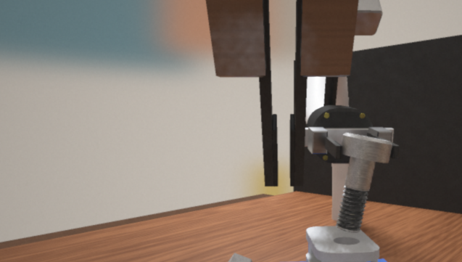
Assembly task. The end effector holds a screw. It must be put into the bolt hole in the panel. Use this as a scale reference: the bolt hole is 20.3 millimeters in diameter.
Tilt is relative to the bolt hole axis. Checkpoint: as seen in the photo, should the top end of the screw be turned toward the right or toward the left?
left
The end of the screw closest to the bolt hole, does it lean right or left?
It leans left.
